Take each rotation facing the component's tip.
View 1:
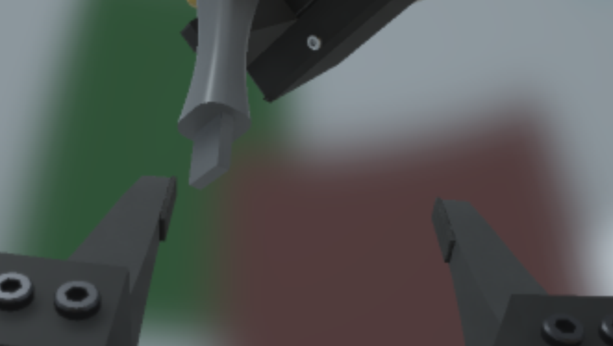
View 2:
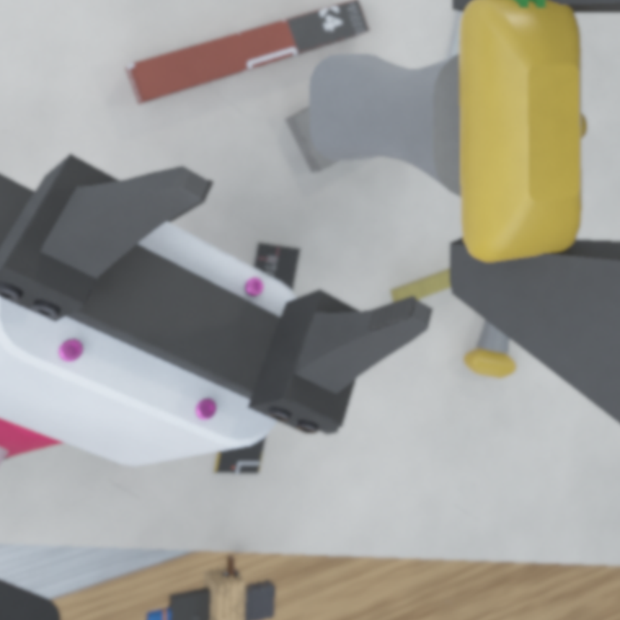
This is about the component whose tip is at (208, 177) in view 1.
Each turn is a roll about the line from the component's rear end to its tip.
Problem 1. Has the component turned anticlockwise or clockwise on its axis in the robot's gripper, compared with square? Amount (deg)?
2° clockwise
